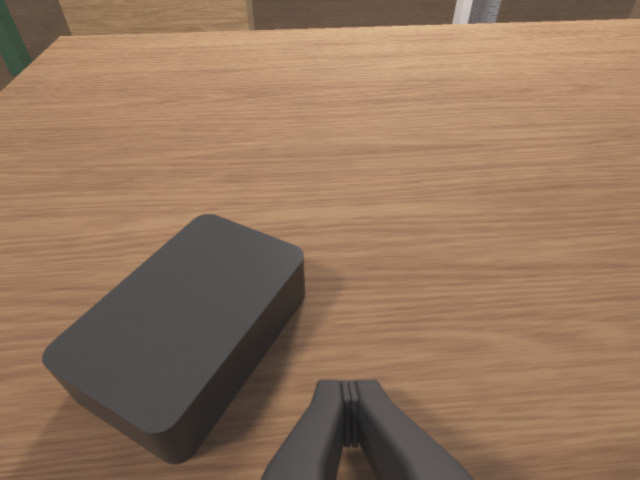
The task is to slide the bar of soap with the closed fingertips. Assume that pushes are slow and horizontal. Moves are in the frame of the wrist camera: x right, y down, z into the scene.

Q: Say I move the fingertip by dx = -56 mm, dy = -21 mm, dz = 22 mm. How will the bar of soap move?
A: It slides along with almost no turn.
